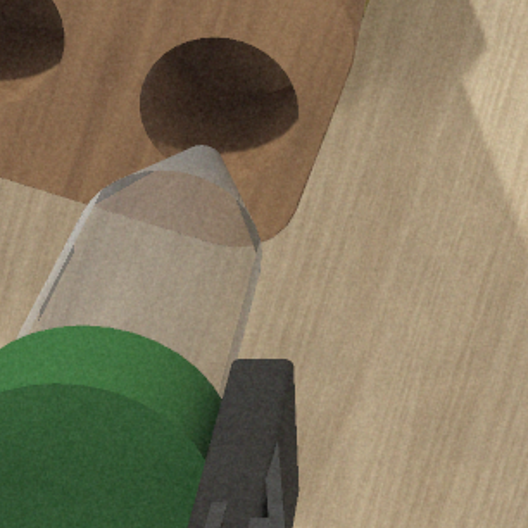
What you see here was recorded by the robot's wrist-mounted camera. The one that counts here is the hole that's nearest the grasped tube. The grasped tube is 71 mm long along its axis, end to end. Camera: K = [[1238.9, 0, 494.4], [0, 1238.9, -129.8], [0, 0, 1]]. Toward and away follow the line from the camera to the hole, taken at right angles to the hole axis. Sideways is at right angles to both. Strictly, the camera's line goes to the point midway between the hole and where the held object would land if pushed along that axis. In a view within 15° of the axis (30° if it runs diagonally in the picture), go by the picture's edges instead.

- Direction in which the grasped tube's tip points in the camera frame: [-0.02, -0.30, 0.95]
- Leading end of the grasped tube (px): (202, 163)
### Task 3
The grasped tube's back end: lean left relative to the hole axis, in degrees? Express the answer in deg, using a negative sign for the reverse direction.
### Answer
-0.1
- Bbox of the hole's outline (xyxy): [139, 37, 298, 178]
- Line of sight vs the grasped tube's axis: 32.8 degrees
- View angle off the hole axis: 30.5 degrees
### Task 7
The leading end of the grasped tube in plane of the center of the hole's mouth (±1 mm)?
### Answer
No
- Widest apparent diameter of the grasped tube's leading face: 42 px
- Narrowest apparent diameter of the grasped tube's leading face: 36 px
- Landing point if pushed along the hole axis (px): (220, 118)
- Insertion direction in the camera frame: [-0.02, -0.30, 0.95]
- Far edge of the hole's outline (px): (193, 173)
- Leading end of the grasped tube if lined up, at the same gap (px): (201, 153)
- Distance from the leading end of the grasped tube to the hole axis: 1.8 mm
